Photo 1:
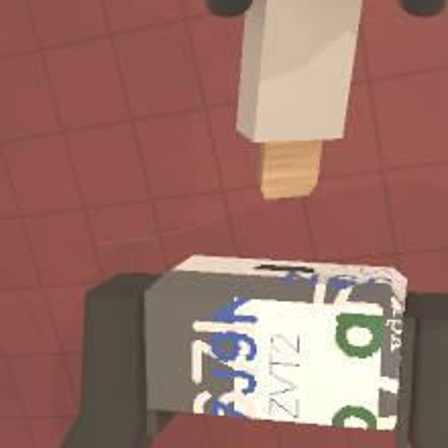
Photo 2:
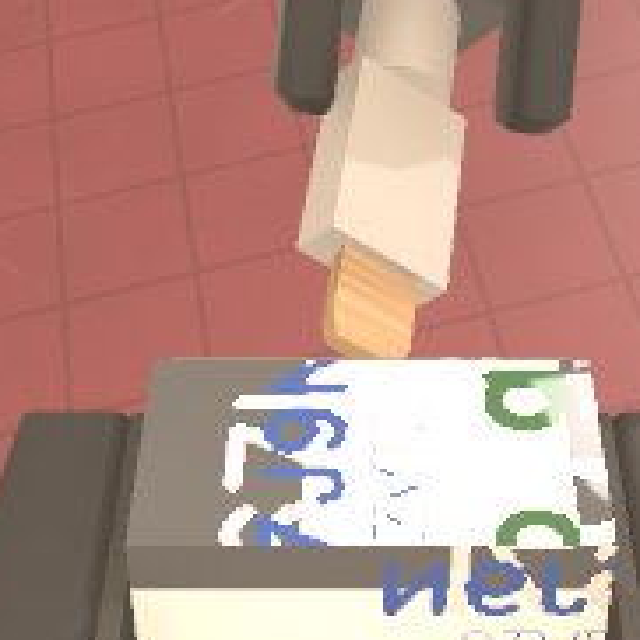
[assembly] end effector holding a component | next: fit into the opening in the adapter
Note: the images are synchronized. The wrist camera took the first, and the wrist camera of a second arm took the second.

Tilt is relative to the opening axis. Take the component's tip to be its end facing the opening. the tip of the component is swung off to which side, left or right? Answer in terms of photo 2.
left

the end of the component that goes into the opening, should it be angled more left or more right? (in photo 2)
right

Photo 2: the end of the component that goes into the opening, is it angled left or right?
left

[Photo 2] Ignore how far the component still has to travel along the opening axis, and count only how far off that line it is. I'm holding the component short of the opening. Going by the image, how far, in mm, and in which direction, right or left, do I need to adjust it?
1.1 mm, right

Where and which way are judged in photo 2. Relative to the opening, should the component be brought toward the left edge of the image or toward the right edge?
It should be brought toward the right edge.

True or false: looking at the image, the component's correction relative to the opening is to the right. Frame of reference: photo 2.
True

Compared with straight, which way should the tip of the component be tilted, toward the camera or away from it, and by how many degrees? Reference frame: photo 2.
Toward the camera, 12°

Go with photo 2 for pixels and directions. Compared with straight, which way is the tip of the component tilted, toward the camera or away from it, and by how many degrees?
Away from the camera, 12°

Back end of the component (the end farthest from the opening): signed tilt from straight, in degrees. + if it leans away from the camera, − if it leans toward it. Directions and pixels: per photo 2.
-12°

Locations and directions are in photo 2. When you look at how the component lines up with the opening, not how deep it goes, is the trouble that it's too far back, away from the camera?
Yes
